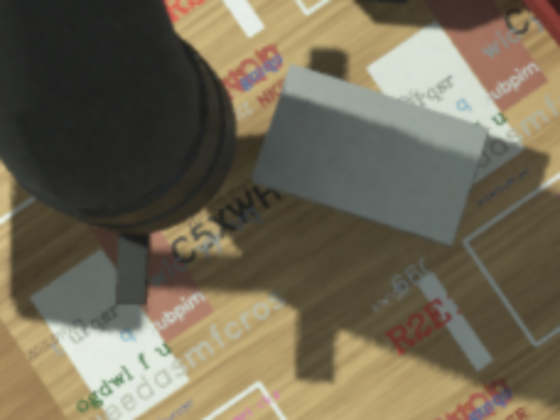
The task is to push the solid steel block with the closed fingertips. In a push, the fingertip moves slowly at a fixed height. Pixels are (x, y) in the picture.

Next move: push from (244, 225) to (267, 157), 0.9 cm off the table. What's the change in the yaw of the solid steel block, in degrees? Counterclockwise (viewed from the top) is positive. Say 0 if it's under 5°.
-24
